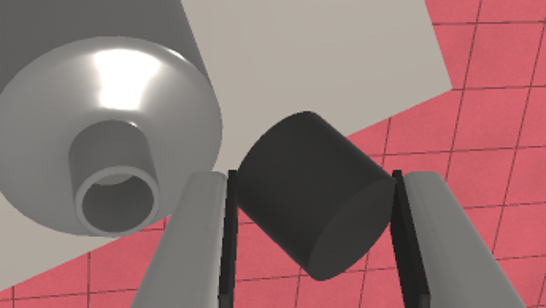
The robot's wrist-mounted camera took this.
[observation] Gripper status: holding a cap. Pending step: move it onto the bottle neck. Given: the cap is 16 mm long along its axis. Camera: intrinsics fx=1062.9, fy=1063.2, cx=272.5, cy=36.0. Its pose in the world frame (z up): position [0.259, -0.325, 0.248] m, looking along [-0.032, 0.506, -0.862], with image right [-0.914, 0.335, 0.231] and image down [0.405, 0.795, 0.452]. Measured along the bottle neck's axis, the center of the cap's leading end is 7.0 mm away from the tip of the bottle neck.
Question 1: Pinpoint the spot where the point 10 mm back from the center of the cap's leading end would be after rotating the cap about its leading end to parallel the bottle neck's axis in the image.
x=294, y=199
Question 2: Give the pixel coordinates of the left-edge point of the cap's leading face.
x=231, y=197
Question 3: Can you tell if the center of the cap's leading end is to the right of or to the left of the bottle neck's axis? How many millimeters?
25 mm right
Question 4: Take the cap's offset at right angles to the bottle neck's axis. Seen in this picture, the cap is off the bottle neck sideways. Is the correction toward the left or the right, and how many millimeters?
Toward the left, 25 mm
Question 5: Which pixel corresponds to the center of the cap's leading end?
x=277, y=160
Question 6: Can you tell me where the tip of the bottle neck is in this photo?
x=118, y=203
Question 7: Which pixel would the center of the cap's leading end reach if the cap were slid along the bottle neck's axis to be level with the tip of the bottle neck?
x=267, y=134
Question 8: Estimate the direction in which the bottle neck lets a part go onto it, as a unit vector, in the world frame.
[0.00, 0.00, -1.00]
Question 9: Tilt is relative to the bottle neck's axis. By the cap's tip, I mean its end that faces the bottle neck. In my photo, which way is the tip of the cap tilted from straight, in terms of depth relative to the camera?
Toward the camera
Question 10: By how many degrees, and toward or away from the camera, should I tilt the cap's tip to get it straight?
21 degrees, away from the camera.
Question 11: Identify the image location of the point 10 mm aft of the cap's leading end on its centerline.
x=324, y=202
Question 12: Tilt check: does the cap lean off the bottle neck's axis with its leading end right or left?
left
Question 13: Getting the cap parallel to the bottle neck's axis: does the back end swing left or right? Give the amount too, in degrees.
25° left
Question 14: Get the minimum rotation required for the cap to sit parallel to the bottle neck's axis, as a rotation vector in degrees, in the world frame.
[23, 22, 0]
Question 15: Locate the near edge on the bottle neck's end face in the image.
x=106, y=169
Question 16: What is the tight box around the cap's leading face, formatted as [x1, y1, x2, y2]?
[231, 110, 322, 208]
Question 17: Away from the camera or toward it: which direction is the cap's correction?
Away from the camera.
